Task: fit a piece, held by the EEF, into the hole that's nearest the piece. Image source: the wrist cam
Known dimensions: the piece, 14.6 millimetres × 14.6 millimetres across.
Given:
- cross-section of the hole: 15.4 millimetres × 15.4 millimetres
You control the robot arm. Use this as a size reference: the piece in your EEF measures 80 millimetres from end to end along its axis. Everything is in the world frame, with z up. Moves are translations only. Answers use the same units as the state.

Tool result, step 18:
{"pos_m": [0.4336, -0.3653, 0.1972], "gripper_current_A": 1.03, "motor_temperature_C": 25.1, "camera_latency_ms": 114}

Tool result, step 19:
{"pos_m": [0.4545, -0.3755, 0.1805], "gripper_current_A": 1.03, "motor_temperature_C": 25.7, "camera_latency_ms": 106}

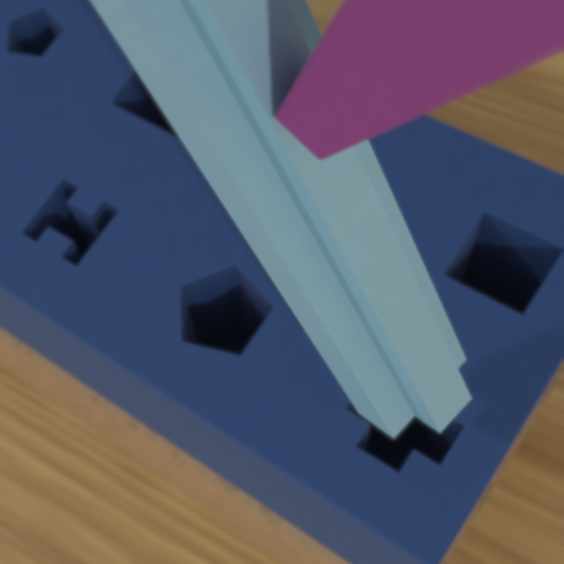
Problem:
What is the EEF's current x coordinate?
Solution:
0.4545

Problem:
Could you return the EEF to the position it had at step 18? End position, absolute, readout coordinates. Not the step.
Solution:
[0.4336, -0.3653, 0.1972]
